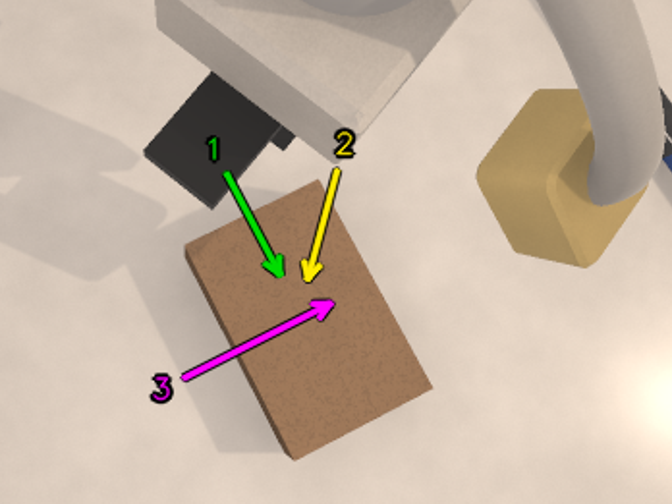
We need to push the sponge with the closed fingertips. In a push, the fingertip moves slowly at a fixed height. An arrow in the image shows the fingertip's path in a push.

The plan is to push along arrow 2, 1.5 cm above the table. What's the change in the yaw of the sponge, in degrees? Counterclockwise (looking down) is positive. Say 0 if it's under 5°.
21
